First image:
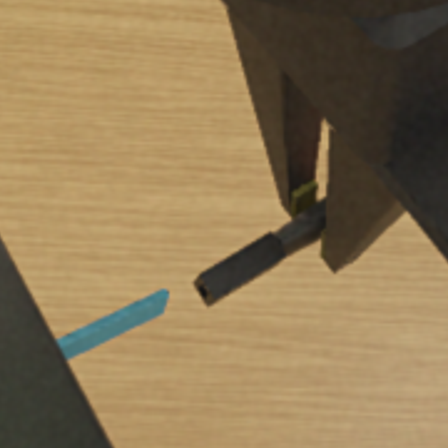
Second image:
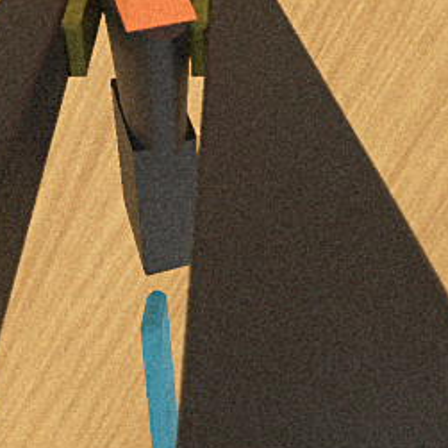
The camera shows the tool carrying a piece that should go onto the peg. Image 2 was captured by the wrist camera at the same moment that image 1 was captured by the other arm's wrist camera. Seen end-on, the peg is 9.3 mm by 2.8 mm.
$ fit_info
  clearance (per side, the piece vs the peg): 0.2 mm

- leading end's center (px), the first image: [203, 291]
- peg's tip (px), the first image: [165, 300]
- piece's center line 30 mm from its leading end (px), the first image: [303, 230]
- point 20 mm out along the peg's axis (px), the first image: [229, 268]
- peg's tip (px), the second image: [153, 307]
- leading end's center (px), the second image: [161, 230]
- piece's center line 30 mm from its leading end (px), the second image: [147, 46]
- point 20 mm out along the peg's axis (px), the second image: [140, 170]
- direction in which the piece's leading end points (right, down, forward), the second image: [0.00, 0.84, 0.54]
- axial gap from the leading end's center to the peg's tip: 10.6 mm
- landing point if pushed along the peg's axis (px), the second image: [167, 300]
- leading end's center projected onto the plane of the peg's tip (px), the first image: [168, 308]

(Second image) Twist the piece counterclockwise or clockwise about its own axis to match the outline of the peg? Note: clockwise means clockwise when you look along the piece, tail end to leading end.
clockwise

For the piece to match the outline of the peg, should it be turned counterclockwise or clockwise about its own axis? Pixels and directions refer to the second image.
clockwise

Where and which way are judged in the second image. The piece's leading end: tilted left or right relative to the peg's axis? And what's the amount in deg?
0 degrees

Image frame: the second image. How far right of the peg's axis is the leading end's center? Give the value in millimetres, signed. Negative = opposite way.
2.0

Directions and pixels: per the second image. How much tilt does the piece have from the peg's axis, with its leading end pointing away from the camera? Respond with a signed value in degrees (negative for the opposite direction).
19

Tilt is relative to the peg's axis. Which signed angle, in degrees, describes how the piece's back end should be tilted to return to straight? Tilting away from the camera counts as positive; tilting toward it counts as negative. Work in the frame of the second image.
+19°

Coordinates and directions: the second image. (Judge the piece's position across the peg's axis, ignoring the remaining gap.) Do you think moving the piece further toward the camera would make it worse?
No

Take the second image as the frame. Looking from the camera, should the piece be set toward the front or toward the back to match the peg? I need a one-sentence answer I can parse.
It should be set toward the front.

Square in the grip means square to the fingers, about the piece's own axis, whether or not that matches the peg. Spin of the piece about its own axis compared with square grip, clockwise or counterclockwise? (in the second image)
counterclockwise
